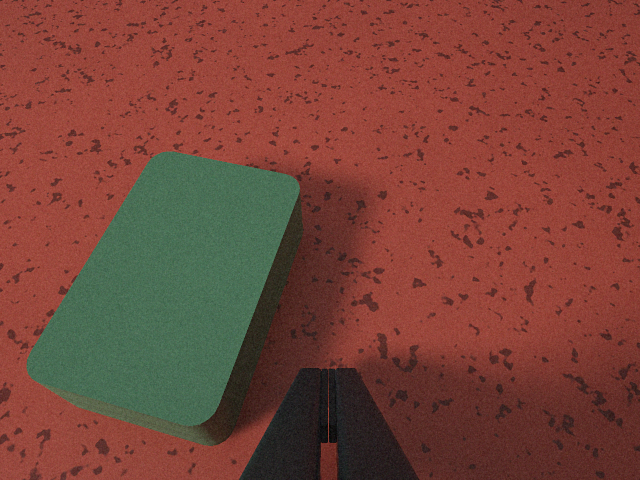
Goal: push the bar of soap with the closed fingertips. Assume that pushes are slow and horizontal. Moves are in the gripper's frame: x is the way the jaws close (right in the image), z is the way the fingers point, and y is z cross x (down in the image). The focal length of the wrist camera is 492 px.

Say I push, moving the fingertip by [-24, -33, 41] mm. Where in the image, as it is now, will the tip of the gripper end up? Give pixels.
[259, 229]

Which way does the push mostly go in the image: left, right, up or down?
up

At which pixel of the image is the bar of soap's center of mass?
[187, 284]

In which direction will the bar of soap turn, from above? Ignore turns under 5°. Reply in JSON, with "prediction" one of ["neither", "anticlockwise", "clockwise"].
{"prediction": "anticlockwise"}
